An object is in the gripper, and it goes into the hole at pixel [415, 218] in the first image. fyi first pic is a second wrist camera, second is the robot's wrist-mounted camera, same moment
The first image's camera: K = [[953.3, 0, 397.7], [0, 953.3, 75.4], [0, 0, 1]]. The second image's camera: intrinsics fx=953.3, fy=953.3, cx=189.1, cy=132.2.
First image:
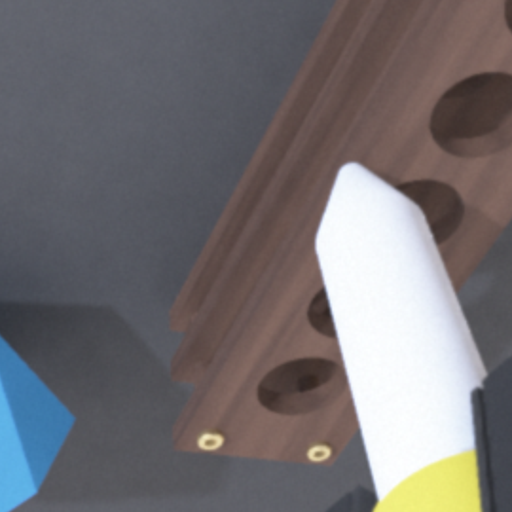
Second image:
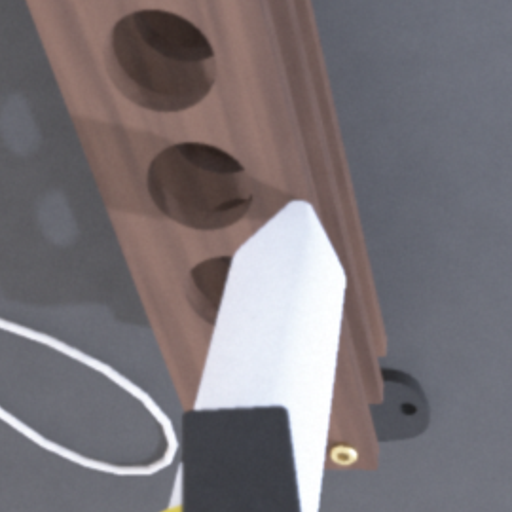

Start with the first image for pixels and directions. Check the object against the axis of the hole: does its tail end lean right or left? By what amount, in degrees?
Right, 2°
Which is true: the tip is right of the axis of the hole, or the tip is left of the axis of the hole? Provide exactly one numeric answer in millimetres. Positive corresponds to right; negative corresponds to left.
-8.0
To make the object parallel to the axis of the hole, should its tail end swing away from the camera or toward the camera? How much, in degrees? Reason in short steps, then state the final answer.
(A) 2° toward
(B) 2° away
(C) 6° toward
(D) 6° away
Tip at [351, 173]
50 mm back along its center line: [436, 437]
If it were straight, that would be at [424, 449]
The difference has a component of 7.9 px toward the camera
At about 4.62 px/mm, that's 7.9 / 4.62 = 1.7 mm
Its tail end leans asin(1.7 / 50) = 2° that way, so its tip points away from the camera
Answer: B
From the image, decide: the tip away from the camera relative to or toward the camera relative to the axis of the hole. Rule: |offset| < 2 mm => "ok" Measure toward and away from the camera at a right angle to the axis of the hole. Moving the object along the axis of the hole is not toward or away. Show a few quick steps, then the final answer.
The first image: tip at [351, 173], hole at [415, 218]
The second image: tip at [299, 210], hole at [199, 187]
Let g be the gap along the axis, d the offset away from the first image's camera, and s the offset to the right in the first image
s ≈ -8.0 mm
In the first image it looks -9.9 mm out along the axis: 0.73 g + 0.69 d + 0.02 s = -9.9
In the second image it looks 16.3 mm across the axis (right is positive): -0.94 d - 0.33 s = 16.3
Solving: g = 0.4 mm, d = -14.5 mm
Answer: Toward
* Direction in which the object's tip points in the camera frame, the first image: [-0.24, -0.55, 0.80]
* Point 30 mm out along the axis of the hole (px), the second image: [152, 317]
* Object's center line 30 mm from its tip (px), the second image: [272, 354]
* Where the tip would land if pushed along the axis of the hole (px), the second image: [299, 209]
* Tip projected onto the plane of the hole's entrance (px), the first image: [351, 172]
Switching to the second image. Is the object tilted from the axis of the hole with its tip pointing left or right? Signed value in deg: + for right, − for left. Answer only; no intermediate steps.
-1
